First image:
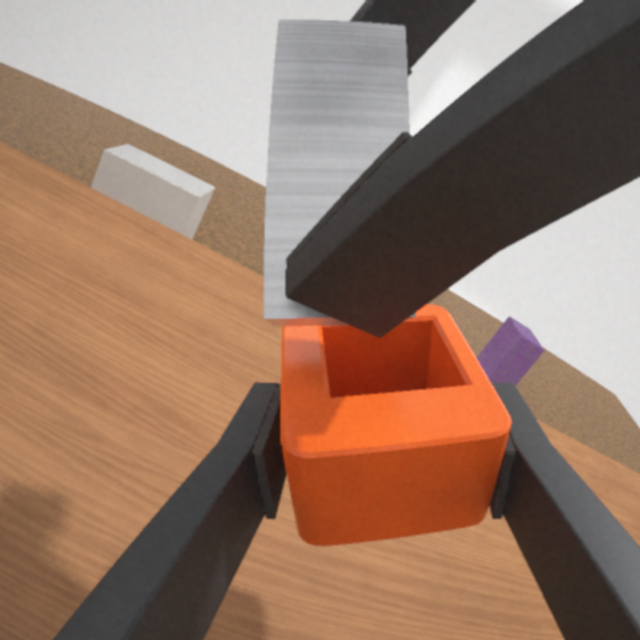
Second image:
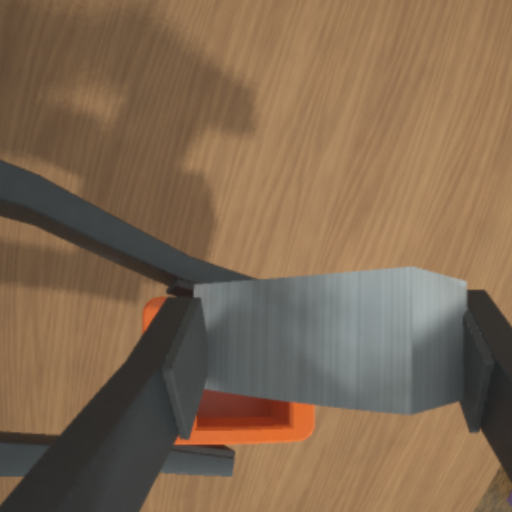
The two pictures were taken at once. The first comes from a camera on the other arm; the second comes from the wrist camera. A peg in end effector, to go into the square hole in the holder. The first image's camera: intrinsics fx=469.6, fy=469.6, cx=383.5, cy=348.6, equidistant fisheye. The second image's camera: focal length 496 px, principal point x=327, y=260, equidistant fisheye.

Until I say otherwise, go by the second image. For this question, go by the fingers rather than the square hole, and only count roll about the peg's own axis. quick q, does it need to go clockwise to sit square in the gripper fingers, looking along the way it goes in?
no
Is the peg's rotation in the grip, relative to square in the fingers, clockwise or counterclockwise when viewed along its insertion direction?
Clockwise
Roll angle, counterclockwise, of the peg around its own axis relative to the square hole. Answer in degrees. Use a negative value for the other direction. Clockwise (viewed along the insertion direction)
0
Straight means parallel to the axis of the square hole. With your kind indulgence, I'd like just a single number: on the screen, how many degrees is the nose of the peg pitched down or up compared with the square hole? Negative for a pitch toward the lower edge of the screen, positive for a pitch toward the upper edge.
+3°
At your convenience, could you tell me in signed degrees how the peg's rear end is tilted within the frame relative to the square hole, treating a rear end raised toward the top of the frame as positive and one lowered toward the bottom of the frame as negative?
-3°
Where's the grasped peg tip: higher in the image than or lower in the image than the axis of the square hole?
higher
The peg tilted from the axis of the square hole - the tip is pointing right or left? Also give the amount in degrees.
left, 33 degrees
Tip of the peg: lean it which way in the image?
Right
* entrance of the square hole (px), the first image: x=388, y=350
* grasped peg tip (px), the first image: x=335, y=322
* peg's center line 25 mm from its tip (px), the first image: x=334, y=208
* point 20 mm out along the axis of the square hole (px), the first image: x=390, y=274
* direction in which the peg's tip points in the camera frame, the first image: [0.02, 1.00, 0.00]
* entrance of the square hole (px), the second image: x=244, y=379
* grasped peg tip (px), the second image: x=230, y=337
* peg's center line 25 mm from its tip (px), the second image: x=295, y=339
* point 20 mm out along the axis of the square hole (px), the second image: x=257, y=382
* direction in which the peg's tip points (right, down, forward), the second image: [-0.79, 0.08, 0.60]
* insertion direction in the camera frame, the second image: [-0.34, 0.20, 0.92]
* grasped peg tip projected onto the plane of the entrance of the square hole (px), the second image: x=224, y=339
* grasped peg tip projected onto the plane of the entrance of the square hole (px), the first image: x=337, y=370
